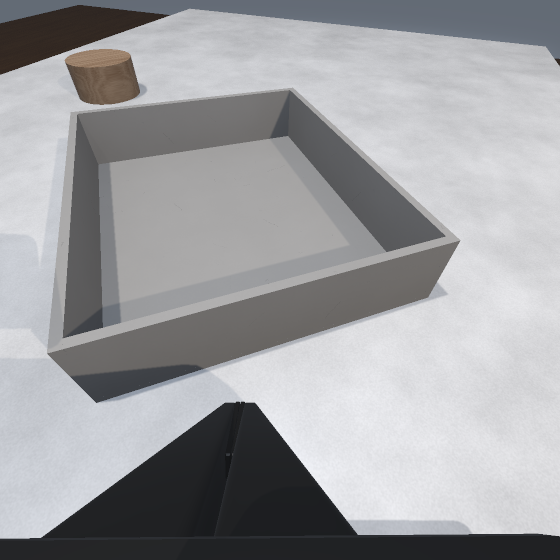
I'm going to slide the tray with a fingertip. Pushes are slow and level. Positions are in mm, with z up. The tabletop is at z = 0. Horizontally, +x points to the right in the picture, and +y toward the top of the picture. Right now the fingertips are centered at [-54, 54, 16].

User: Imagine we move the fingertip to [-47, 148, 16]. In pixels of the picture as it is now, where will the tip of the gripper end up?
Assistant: [268, 226]

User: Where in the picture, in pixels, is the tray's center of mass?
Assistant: [228, 204]

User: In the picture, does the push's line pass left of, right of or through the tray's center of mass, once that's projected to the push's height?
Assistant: Right of it

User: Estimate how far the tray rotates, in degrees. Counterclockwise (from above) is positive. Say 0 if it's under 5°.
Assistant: 9

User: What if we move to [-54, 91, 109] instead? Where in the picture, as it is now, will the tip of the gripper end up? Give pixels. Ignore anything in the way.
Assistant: [223, 29]

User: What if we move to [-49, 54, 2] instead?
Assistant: [257, 426]

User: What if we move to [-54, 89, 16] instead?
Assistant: [247, 322]
